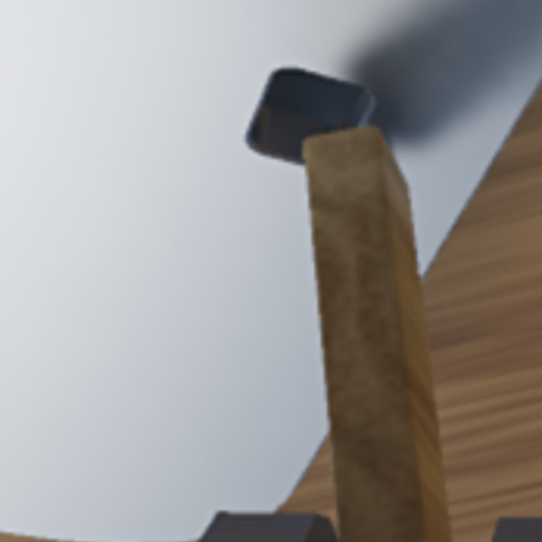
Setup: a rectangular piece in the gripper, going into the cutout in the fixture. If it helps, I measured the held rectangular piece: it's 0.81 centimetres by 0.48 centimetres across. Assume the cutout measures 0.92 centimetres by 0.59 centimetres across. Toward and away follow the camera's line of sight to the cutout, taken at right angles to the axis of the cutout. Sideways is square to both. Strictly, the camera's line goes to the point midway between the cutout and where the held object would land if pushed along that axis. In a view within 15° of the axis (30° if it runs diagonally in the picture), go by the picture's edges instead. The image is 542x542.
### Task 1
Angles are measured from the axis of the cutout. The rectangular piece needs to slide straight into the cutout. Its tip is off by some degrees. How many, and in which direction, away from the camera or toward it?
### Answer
1.7 degrees, toward the camera.
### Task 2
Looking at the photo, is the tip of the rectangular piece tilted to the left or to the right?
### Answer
To the left.
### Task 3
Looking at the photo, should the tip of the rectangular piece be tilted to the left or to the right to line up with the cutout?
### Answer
To the right.
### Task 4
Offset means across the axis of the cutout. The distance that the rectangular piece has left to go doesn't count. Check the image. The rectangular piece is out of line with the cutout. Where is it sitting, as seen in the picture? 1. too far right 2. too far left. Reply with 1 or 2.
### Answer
1
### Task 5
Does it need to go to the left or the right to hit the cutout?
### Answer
left
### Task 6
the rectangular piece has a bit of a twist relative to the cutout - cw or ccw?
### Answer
ccw
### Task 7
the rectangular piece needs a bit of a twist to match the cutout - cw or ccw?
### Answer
cw
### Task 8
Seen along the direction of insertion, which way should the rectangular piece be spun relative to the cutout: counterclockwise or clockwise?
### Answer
It should be spun clockwise.
